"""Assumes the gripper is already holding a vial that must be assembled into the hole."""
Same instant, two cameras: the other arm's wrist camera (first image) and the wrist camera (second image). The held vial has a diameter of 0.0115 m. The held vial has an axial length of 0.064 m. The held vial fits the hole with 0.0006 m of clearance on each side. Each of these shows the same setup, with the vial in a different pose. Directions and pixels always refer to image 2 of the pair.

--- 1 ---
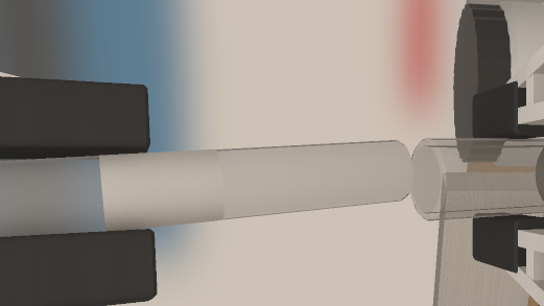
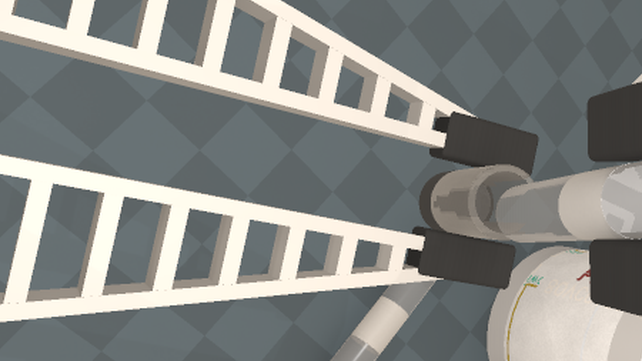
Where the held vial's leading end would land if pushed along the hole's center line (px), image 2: [515, 214]
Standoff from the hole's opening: 3.6 mm

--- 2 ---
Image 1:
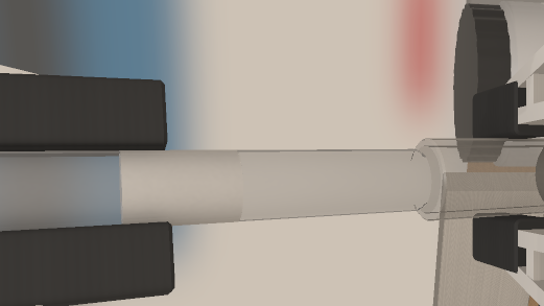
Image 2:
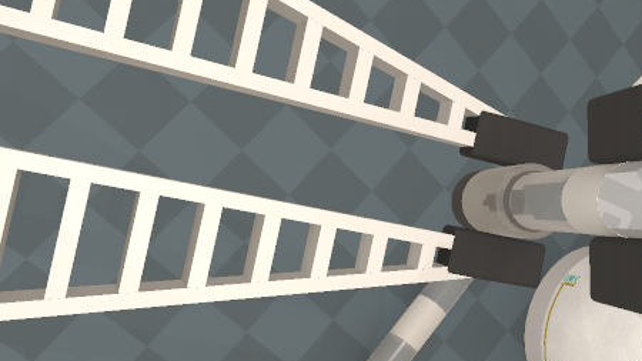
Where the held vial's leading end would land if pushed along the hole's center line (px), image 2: [533, 201]
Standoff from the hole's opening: 1.2 mm

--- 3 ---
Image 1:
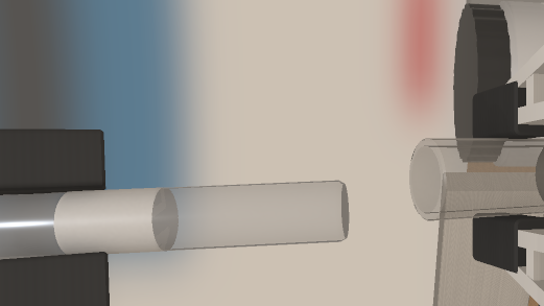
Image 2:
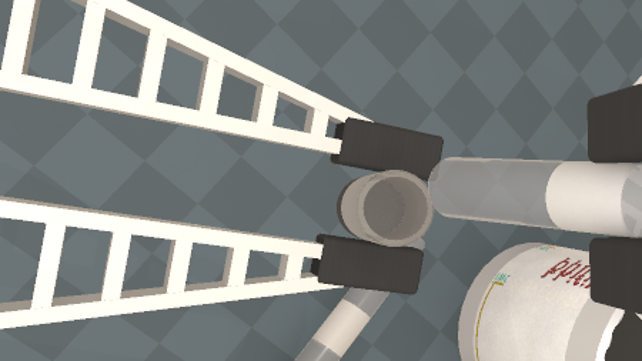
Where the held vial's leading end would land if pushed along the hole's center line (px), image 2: [436, 188]
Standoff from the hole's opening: 13.2 mm

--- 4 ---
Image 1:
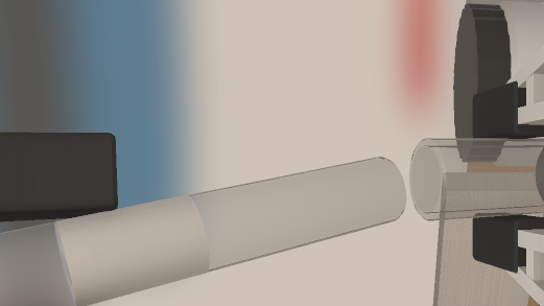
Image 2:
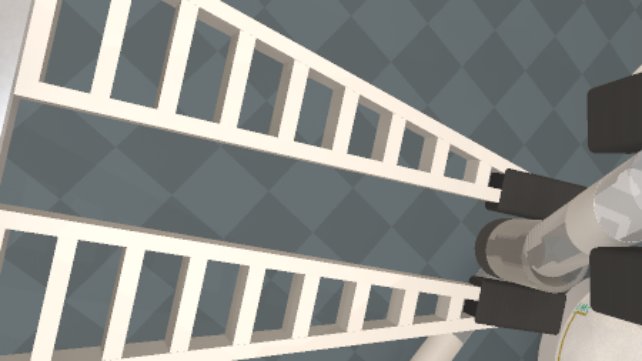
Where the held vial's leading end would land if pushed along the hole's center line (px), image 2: [537, 247]
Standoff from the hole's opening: 9.0 mm
